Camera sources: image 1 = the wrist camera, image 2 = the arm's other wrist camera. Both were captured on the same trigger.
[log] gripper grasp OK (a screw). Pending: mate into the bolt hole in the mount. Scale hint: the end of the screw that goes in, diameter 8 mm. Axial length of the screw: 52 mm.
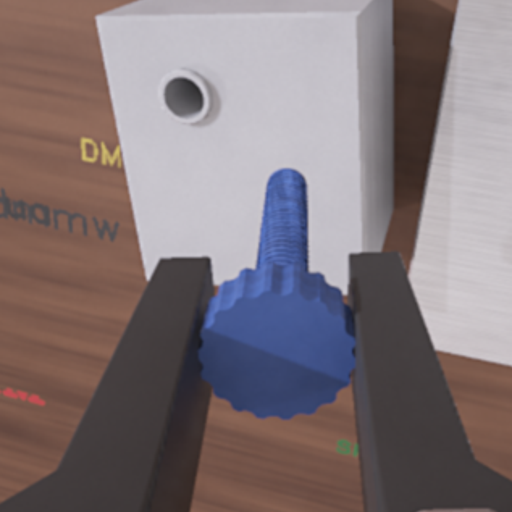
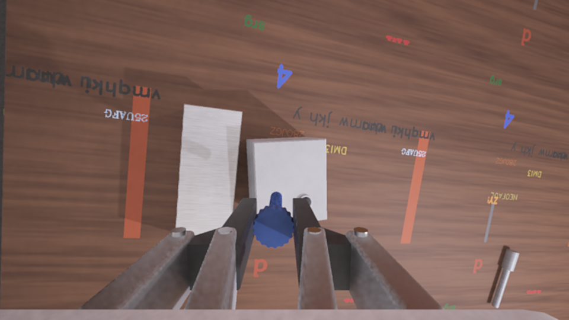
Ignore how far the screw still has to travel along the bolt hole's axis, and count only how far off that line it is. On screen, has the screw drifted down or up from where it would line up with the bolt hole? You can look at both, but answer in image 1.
Down
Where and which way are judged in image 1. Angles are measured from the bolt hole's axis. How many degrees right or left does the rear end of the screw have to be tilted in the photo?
13.8° left.
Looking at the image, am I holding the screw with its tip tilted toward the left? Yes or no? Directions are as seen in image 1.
Yes
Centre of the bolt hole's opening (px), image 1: (183, 98)
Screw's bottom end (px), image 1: (286, 186)
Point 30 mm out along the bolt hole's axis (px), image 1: (115, 148)
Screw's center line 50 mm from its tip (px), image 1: (277, 348)
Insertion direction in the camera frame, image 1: [0.22, -0.45, 0.86]
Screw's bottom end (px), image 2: (276, 197)
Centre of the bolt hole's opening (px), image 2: (305, 202)
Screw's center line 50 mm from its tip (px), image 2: (273, 226)
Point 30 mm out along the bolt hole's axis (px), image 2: (320, 215)
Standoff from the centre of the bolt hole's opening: 17 mm
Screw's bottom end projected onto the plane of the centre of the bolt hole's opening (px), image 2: (271, 190)
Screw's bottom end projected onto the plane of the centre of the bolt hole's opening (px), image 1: (308, 153)
